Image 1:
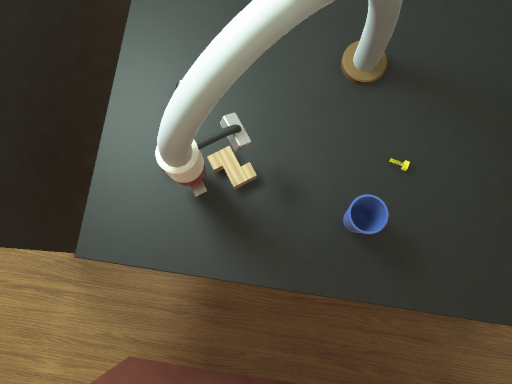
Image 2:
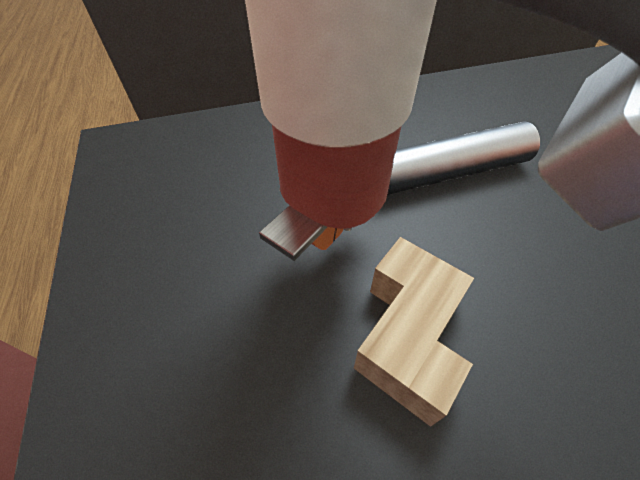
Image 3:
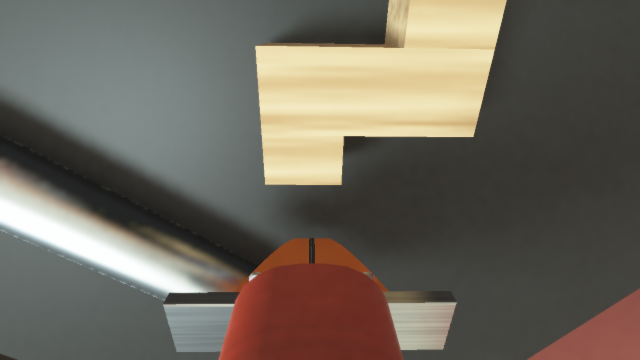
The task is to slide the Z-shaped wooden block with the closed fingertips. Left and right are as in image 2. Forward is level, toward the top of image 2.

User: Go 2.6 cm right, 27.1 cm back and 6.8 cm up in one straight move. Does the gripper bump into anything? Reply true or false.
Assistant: false
